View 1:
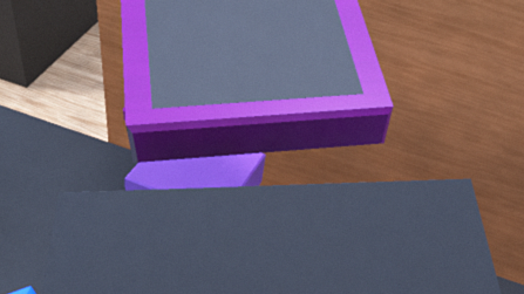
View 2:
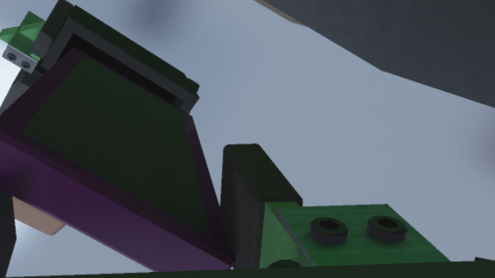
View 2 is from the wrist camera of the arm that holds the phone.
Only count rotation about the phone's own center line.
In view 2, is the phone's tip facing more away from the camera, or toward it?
away
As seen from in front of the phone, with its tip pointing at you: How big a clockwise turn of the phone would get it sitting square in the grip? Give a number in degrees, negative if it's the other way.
31.0
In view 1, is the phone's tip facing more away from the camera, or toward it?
toward
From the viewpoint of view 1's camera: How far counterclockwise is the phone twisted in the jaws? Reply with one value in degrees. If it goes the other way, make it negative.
31.0
